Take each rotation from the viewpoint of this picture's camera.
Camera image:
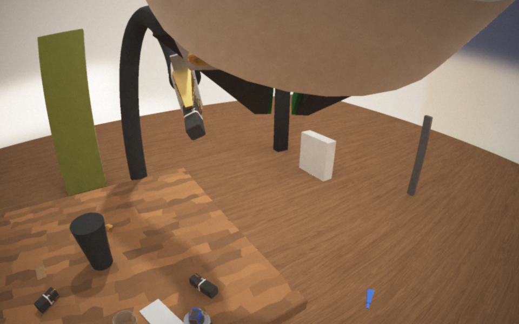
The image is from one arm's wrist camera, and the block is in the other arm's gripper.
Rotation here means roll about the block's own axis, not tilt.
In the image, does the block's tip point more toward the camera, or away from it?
Toward

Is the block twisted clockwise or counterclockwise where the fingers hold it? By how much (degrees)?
Counterclockwise, 14°
